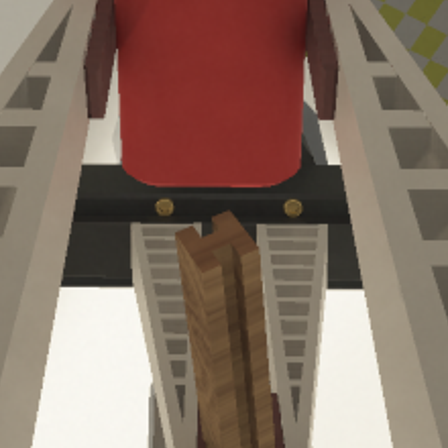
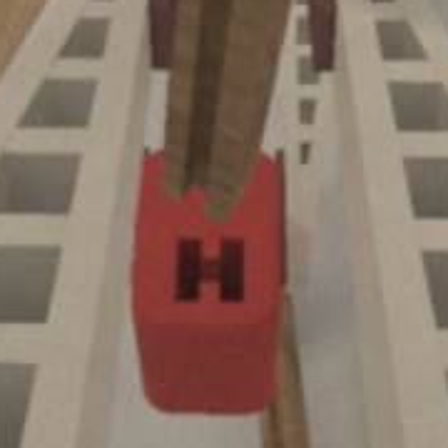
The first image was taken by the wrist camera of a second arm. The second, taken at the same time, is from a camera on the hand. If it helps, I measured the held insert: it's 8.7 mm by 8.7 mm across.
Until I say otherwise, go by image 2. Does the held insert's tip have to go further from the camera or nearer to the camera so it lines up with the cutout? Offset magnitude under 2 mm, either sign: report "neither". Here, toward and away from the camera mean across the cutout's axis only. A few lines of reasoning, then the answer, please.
Image 2: leading end at (208, 180), cutout at (209, 269)
Image 1: leading end at (216, 240), cutout at (214, 100)
Let g be the gap along the axis, d the offset away from image 2's camera, and s the offset to the right in image 2
s ≈ 0.3 mm
In image 2 it looks 10.4 mm out along the axis: 0.47 g + 0.88 d = 10.4
In image 1 it looks 19.1 mm out along the axis: 0.87 g + 0.48 d + 0.02 s = 19.1
Solving: g = 21.9 mm, d = 0.1 mm
=> neither

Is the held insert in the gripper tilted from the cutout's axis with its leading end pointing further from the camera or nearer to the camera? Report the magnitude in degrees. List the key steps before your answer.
If it were straight, the held insert would be seen about 32° from end-on
It's seen about 25° from end-on
Its back end leans 32 - 25 = 7° nearer to the camera, so its leading end points further from the camera
=> 7° further

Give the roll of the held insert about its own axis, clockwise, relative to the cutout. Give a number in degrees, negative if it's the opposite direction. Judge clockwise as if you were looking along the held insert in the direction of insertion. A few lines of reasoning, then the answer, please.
Across its leading end, its midline runs from (177, 163) to (240, 196)
Matched to the cutout, that would run from (173, 178) to (244, 182)
So it's rolled about 27° clockwise
=> 27

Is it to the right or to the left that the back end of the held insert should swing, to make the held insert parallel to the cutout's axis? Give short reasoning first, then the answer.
Leading end at (208, 180)
30 mm back along its center line: (227, 52)
If it were straight, that would be at (203, 22)
The difference has a component of 22.0 px to the right
At about 9.76 px/mm, that's 22.0 / 9.76 = 2.3 mm
Its back end leans asin(2.3 / 30) = 4° that way, so its leading end points to the left
=> Left
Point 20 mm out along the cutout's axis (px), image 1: (214, 228)
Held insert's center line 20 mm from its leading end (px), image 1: (227, 339)
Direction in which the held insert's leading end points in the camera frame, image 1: [-0.10, -0.87, -0.48]
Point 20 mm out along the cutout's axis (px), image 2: (207, 189)
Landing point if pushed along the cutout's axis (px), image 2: (211, 266)
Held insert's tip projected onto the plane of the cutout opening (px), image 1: (216, 102)
